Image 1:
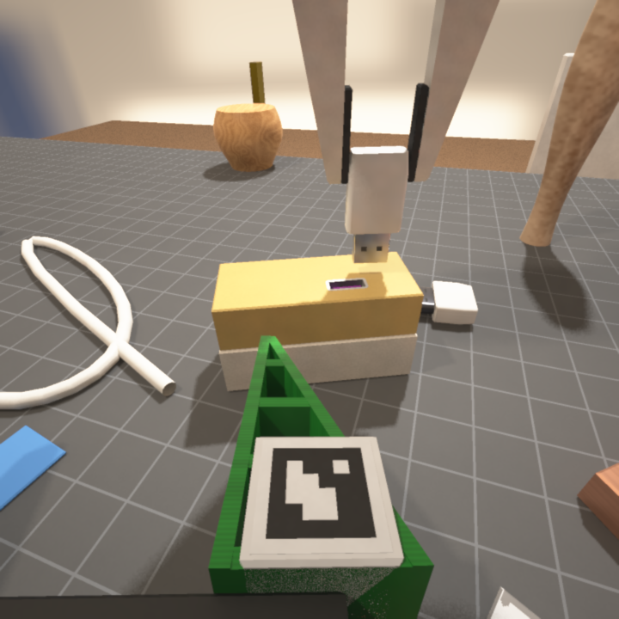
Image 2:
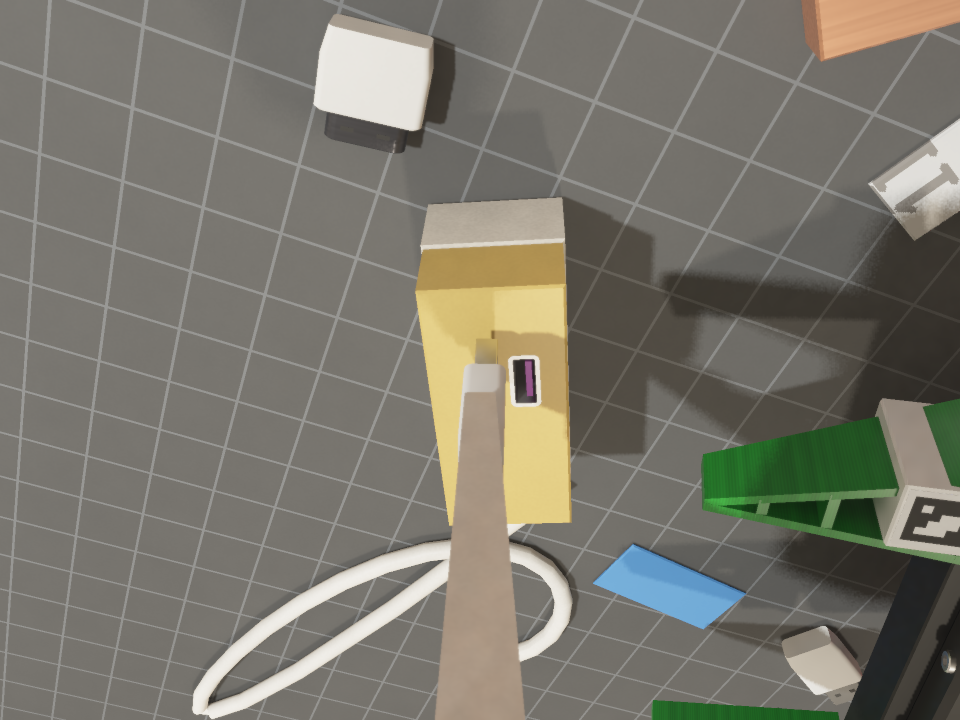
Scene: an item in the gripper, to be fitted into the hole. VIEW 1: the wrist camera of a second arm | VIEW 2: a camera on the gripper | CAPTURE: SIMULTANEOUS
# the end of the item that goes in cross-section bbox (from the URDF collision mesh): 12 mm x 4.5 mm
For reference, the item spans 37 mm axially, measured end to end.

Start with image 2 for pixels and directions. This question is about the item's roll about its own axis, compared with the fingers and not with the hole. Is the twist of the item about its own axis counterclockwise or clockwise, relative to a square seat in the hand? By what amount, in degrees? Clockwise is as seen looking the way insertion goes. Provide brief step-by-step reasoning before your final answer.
Across its tip, its midline runs from [476, 361] to [497, 361]
Square in the fingers, that would run from [476, 361] to [497, 361]
So it's rolled about 0°
Answer: 0 degrees
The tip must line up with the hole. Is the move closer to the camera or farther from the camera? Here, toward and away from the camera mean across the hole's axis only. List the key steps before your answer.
Image 2: tip at [487, 361], hole at [525, 381]
Image 1: tip at [369, 260], hole at [346, 284]
Let g be the gap along the axis, d the offset away from image 2's camera, and s the offset to the right in image 2
s ≈ -8.2 mm
In image 2 it looks -4.2 mm out along the axis: 0.62 g + 0.78 d + 0.03 s = -4.2
In image 1 it looks 8.9 mm out along the axis: 0.84 g - 0.07 d - 0.54 s = 8.9
Solving: g = 4.6 mm, d = -8.7 mm
Answer: farther
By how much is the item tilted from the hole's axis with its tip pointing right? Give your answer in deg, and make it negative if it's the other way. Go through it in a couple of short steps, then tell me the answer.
Tip at [487, 361]
10 mm back along its center line: [485, 391]
If it were straight, that would be at [485, 391]
The difference has a component of 0.0 px left
At about 5.04 px/mm, that's 0.0 / 5.04 = 0.0 mm
Its tail end leans asin(0.0 / 10) = 0° that way
Answer: 0
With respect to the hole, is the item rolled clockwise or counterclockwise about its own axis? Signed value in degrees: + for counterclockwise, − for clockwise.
-5
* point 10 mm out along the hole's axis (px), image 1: [348, 258]
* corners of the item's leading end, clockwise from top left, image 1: [351, 257], [384, 256], [387, 262], [353, 263]
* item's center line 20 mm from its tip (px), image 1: [374, 205]
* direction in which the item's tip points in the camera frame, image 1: [0.02, 0.80, 0.60]
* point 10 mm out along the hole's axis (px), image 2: [525, 411]
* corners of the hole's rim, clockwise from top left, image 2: [512, 359], [534, 358], [537, 402], [515, 403]
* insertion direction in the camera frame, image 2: [0.04, -0.60, 0.80]
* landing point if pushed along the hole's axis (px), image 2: [487, 348]
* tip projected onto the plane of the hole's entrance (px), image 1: [368, 271]
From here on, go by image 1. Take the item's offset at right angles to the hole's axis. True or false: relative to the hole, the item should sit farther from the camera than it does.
False
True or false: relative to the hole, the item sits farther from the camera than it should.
True
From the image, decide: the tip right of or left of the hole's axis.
right
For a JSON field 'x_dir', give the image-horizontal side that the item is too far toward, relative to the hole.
right
